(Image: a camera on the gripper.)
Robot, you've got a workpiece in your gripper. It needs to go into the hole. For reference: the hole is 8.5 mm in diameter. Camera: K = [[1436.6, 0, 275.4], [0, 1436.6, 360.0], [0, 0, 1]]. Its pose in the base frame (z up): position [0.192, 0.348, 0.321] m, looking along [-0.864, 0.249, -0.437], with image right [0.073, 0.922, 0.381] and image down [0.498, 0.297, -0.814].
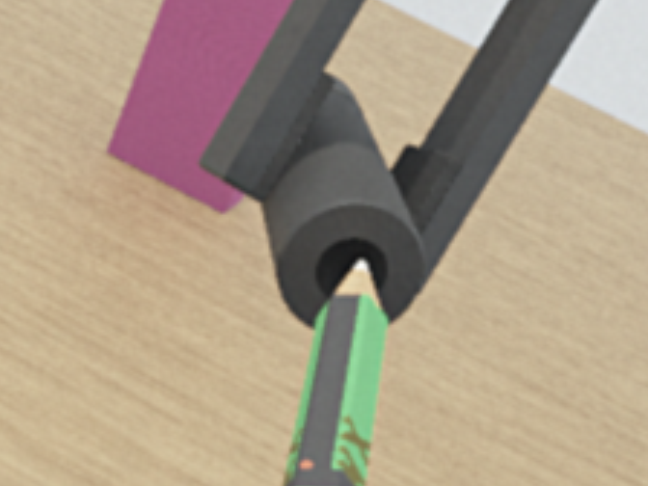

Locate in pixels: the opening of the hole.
(351, 271)
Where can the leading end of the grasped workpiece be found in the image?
(362, 264)
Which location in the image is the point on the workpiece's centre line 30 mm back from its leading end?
(333, 426)
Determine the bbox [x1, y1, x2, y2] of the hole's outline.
[315, 237, 388, 304]
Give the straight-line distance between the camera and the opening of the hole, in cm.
16.6 cm
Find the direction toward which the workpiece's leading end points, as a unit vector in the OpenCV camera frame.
[0.14, -0.58, 0.80]
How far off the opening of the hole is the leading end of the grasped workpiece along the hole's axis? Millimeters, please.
1.6 mm
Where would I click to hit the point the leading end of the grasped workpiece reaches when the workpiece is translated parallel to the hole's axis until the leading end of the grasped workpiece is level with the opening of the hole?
(360, 258)
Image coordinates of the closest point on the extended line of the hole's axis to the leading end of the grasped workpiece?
(353, 277)
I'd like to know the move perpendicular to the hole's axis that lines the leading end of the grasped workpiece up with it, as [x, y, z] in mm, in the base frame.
[0.1, -0.2, -1.9]
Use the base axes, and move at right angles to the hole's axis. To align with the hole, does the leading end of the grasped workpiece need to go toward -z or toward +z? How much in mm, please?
-z, 1.9 mm
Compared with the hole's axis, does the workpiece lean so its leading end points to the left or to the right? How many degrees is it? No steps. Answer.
Right, 14.9 degrees
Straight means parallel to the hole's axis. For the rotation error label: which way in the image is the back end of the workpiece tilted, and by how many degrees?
Left, 14.9°
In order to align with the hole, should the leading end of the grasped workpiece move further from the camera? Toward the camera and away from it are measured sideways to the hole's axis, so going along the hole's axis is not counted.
Yes
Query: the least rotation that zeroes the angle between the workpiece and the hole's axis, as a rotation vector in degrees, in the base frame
[0, -12, 9]
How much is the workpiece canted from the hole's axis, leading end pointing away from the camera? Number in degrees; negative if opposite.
-3.4
